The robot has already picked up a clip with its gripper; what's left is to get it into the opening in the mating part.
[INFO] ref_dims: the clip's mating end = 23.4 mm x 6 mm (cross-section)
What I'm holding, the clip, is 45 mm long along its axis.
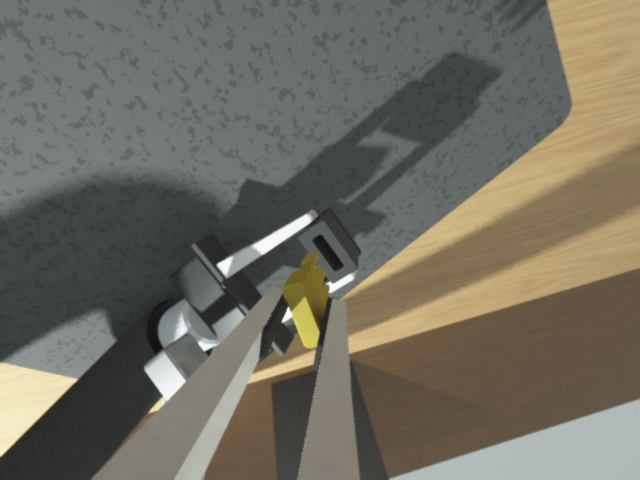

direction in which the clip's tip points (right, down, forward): [0.11, -0.28, 0.95]
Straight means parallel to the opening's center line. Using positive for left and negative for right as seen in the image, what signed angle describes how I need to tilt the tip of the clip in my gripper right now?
-2.0°
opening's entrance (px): (328, 253)
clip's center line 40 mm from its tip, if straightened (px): (302, 309)
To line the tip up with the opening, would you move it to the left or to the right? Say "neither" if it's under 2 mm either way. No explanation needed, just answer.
neither
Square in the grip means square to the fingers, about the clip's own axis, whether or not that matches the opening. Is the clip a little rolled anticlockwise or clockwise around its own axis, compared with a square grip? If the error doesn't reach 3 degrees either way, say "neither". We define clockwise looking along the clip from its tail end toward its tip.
anticlockwise
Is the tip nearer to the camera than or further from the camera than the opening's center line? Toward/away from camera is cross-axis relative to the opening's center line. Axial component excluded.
further
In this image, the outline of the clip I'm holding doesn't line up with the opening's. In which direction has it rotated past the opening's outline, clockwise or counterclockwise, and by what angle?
Clockwise, 16.7°.
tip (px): (318, 271)
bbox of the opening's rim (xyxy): [311, 233, 344, 272]
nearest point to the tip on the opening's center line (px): (322, 268)
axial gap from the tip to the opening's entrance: 26.2 mm
